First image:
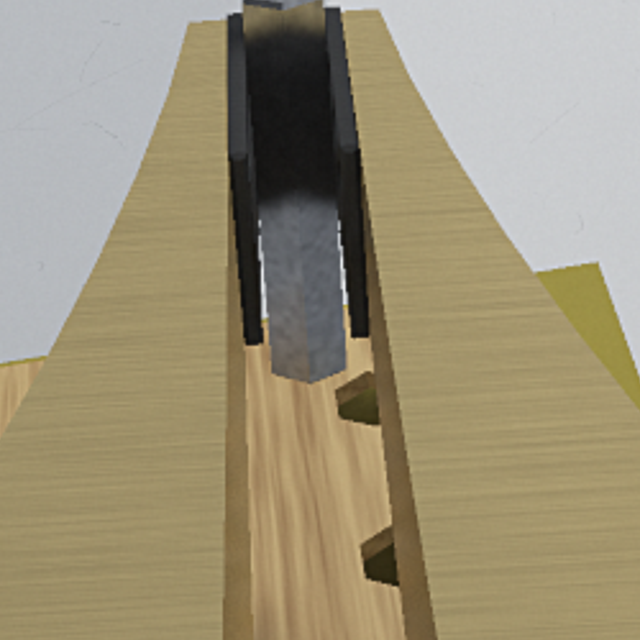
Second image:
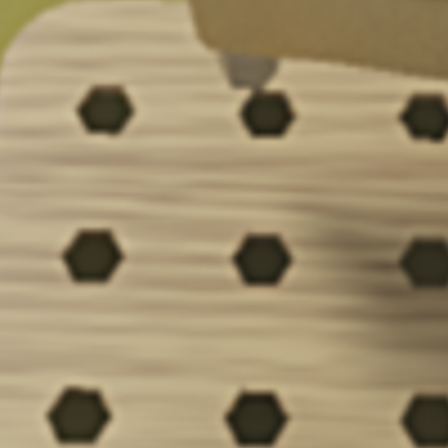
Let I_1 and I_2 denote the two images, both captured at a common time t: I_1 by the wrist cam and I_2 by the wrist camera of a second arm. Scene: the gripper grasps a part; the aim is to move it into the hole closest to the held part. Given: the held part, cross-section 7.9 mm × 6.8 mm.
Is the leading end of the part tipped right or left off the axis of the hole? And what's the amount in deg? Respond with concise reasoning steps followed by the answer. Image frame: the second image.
Leading end at (250, 68)
10 mm back along its center line: (242, 24)
If it were straight, that would be at (250, 31)
The difference has a component of 8.7 px left
At about 8.17 px/mm, that's 8.7 / 8.17 = 1.1 mm
Its back end leans asin(1.1 / 10) = 6° that way, so its leading end points right
Final answer: Right, 6°
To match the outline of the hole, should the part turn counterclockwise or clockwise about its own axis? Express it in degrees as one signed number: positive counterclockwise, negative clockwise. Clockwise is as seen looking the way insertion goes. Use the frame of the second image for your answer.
3
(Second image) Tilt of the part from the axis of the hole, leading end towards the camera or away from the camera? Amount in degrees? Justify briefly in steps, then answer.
If it were straight, the part would be seen about 27° from end-on
It's seen about 33° from end-on
Its back end leans 33 - 27 = 6° away from the camera, so its leading end points towards the camera
Final answer: Towards, 6°
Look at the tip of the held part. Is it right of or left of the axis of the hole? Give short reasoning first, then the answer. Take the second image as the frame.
Leading end at (250, 68), hole at (267, 113)
Gap along the axis ≈ 23.4 mm
Pushed straight in, it lands at (250, 148)
Its miss has a component of 16.8 px left
Scale that way ≈ 7.35 px/mm
Offset = 16.8 / 7.35 = 2.3 mm
Final answer: Left
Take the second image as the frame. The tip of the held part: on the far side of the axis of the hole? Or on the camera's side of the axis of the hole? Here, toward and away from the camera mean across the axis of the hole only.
Camera's side
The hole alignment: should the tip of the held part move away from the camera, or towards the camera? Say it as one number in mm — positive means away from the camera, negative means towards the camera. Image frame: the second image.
5.2
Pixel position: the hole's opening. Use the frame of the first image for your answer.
(401, 555)
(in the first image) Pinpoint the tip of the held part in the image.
(309, 363)
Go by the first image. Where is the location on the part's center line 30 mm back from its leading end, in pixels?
(287, 66)
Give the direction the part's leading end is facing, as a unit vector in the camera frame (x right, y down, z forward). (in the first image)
[0.08, 0.92, 0.39]
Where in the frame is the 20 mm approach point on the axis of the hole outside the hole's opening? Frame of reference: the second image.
(269, 44)
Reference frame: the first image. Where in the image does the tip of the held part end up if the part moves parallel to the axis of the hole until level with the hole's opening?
(344, 547)
